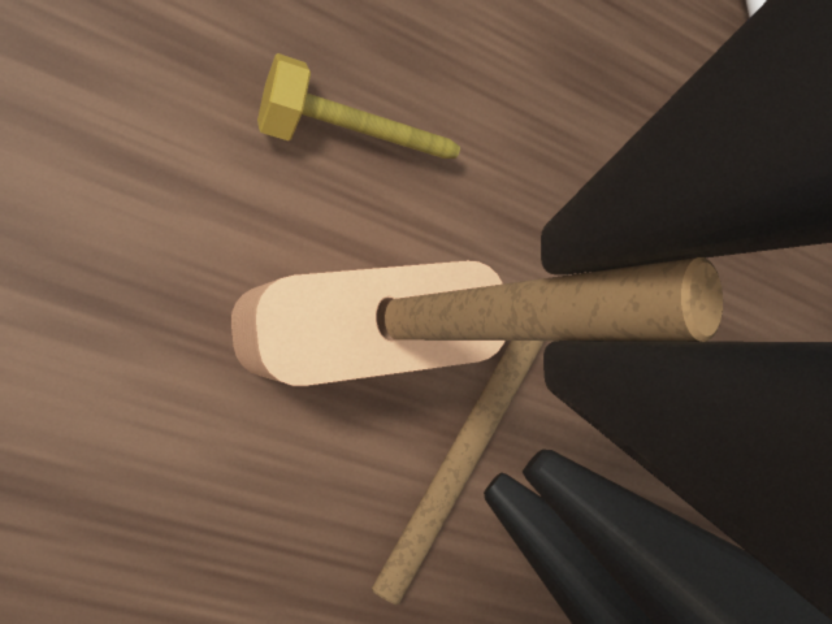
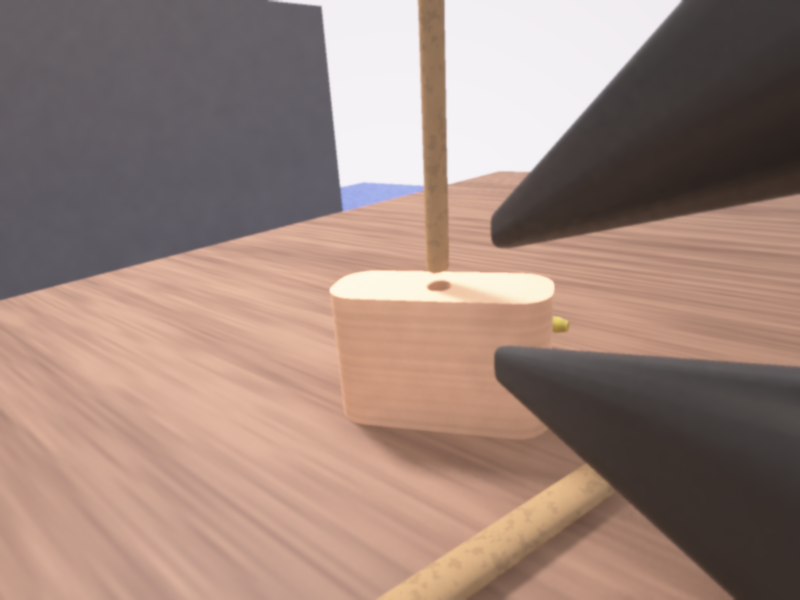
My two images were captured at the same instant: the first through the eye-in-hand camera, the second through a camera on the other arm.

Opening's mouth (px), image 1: [390, 319]
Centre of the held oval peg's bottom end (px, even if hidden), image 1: [396, 319]
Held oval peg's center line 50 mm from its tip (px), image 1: [522, 311]
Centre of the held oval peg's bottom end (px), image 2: [437, 269]
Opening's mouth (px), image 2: [439, 285]
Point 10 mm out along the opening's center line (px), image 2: [438, 246]
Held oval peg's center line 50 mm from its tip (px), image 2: [432, 45]
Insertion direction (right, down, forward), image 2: [0.07, 0.94, 0.34]
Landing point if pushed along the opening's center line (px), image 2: [438, 285]
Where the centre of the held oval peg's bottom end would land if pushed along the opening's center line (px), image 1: [389, 319]

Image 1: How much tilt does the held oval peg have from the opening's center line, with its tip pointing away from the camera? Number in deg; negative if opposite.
-1

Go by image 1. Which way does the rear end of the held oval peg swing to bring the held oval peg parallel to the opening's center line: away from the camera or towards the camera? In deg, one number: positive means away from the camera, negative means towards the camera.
-1

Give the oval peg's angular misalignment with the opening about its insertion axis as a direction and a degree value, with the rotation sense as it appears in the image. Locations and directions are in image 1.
clockwise 5 deg

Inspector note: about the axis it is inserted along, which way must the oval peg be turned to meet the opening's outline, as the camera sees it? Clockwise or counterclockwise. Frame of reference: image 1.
counterclockwise
